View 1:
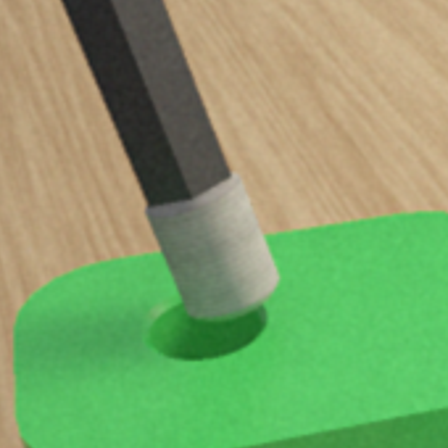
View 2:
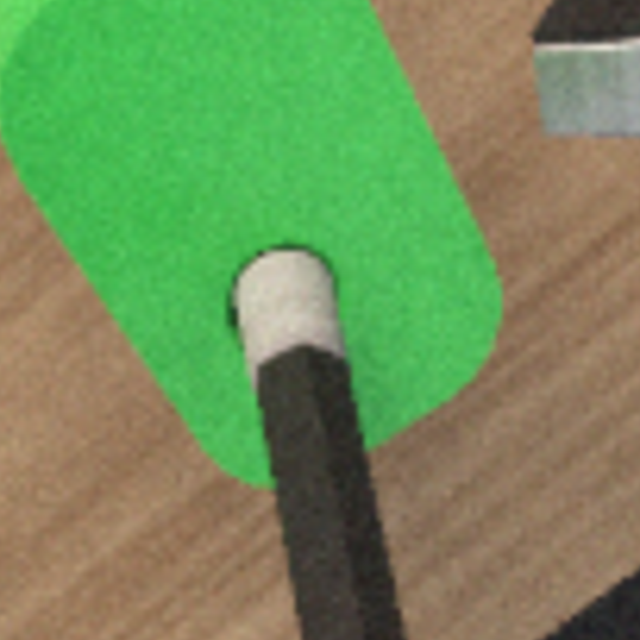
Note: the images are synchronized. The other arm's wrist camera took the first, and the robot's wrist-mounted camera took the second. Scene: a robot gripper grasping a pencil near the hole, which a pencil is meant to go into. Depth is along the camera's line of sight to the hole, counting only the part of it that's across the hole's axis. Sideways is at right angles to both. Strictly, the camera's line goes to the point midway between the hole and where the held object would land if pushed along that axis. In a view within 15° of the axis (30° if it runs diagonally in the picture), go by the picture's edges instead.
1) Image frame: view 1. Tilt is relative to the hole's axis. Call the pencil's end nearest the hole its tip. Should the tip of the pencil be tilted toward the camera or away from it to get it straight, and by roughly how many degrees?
Away from the camera, 12°
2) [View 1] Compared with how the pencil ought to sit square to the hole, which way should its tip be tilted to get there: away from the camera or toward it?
Away from the camera
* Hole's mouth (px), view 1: (204, 322)
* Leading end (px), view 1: (236, 301)
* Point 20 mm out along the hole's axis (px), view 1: (178, 148)
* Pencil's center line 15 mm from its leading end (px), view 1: (181, 167)
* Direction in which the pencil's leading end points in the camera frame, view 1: [0.27, 0.87, 0.42]
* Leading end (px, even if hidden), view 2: (282, 285)
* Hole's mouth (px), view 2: (287, 307)
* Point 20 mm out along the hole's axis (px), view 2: (334, 399)
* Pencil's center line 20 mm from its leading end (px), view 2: (312, 435)
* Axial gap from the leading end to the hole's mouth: 2.4 mm
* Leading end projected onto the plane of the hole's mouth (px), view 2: (277, 275)
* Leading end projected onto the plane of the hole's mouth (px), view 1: (238, 321)
